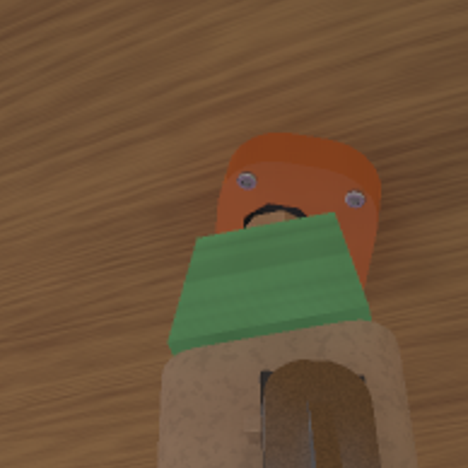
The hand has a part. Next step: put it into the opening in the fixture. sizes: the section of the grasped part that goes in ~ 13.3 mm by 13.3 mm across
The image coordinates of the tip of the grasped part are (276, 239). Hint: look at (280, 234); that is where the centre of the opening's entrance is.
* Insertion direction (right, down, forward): [0.18, -0.75, 0.63]
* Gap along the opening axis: 0.019 m
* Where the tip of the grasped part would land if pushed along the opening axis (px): (290, 178)

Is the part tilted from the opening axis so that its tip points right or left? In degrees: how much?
10° left

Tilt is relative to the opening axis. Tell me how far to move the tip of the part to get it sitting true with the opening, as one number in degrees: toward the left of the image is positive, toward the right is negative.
-10°

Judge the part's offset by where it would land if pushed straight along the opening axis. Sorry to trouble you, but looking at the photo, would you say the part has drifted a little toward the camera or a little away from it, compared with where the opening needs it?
toward
